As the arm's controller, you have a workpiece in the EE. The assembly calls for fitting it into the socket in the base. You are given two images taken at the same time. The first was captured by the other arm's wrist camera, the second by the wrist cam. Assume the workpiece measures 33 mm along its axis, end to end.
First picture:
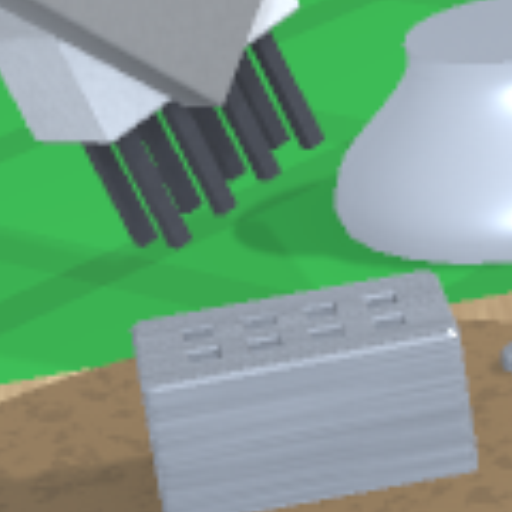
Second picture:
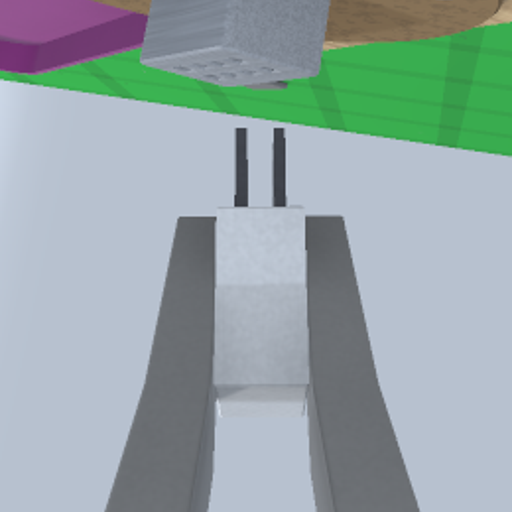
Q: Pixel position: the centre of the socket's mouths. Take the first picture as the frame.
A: [292, 326]

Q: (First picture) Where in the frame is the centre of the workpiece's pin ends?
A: [231, 192]

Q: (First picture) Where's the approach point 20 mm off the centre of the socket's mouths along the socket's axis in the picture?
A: [254, 97]

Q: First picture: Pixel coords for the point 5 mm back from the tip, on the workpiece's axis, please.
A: [204, 140]

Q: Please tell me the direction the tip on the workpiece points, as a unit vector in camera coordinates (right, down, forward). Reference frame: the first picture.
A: [0.40, 0.84, 0.37]

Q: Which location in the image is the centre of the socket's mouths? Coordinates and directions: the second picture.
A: [225, 69]

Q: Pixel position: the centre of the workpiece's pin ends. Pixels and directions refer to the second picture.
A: [260, 151]

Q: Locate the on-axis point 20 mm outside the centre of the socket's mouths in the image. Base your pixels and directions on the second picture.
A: [199, 213]

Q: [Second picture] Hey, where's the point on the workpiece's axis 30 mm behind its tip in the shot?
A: [261, 379]

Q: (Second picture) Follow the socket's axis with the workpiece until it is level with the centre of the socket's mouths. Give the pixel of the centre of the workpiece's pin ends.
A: [272, 78]

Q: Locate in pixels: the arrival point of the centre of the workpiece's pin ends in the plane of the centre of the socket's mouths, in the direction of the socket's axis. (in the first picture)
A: [250, 307]

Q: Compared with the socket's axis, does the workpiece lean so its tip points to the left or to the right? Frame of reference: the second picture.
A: left

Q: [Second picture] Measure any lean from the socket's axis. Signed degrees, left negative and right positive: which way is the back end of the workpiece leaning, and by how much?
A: +8.9°

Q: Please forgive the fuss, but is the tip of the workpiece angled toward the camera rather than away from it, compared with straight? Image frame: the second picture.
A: No

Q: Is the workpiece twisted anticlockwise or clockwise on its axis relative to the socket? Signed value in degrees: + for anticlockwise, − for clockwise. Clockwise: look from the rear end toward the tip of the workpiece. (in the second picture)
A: 32.7

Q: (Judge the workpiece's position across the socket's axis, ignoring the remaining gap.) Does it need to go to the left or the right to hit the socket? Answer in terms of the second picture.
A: left
